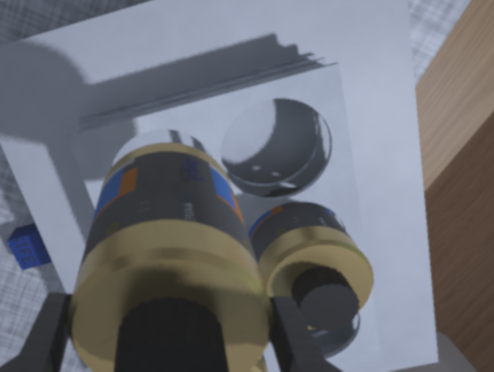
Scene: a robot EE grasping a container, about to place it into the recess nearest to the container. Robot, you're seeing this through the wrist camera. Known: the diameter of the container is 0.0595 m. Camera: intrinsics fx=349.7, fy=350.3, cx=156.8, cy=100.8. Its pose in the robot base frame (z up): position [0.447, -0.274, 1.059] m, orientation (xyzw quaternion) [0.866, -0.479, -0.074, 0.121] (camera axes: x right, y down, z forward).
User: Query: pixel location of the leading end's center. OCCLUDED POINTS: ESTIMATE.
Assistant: [166, 199]

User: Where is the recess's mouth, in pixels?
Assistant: [164, 179]

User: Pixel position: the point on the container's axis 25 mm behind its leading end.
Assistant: [167, 238]

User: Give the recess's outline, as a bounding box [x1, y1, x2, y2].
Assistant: [110, 129, 217, 225]

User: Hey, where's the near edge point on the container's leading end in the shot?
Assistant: [165, 144]

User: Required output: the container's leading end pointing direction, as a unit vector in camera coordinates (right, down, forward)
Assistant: [0.01, -0.35, 0.94]

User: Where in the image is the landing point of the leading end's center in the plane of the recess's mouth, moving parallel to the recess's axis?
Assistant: [165, 156]

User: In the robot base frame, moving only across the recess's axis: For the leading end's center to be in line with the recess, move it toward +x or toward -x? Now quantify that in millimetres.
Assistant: 13 mm -x

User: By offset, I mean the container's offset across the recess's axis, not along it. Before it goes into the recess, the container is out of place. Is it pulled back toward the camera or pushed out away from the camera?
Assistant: Pulled back

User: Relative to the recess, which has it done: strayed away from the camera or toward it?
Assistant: toward

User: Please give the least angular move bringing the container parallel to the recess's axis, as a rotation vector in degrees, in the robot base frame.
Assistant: [-2, 3, 0]

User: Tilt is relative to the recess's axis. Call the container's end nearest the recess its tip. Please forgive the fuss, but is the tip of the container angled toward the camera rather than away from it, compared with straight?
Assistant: Yes

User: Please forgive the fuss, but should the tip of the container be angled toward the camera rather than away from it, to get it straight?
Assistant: No

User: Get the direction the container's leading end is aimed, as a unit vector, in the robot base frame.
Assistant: [0.06, 0.04, -1.00]

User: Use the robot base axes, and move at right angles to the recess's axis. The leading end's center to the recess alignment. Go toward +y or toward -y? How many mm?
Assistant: 7 mm -y

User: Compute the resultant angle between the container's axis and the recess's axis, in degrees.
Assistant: 4
